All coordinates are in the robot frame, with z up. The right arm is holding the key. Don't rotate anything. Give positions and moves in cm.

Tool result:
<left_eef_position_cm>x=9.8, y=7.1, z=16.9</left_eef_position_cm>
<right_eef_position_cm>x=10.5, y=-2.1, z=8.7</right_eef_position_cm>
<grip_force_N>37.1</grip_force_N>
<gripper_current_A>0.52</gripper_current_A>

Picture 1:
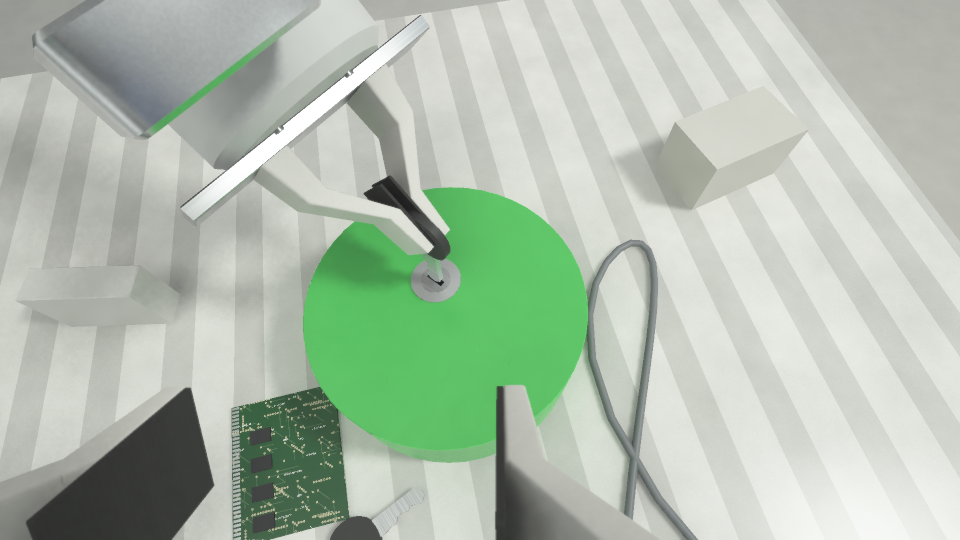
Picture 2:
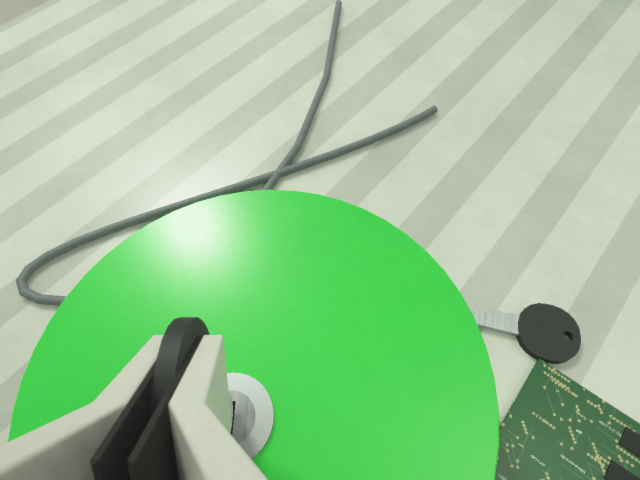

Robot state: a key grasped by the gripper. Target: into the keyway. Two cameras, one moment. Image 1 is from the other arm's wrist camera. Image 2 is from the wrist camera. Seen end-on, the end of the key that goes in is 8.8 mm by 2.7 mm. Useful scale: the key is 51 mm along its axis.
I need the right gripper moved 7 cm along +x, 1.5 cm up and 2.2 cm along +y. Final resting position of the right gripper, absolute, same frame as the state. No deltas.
x=17.5, y=0.1, z=10.2
